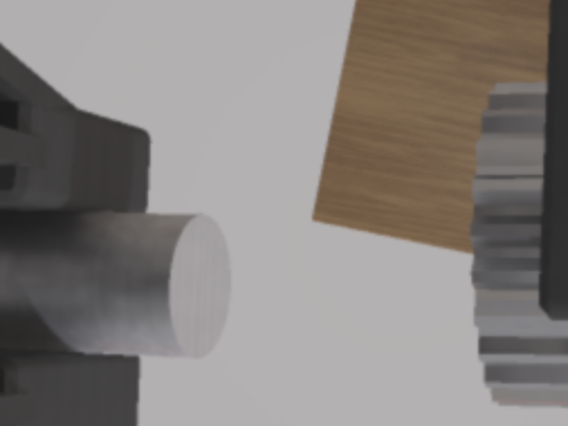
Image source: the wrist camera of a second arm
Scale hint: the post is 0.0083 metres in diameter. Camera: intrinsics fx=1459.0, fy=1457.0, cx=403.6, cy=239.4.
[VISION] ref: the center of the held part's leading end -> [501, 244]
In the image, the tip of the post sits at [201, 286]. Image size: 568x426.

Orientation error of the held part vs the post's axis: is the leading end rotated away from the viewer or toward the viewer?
Toward
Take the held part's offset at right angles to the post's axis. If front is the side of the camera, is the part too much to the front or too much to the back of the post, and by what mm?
Too much to the front, 7.0 mm.
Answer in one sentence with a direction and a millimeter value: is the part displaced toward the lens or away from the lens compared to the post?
It is displaced 7.0 mm toward the lens.
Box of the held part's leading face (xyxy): [473, 95, 525, 392]
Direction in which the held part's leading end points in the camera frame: [-0.97, 0.00, 0.24]
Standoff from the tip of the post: 19.2 mm
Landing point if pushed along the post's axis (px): [147, 233]
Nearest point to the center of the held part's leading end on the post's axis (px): [529, 300]
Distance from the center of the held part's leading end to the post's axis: 7.5 mm
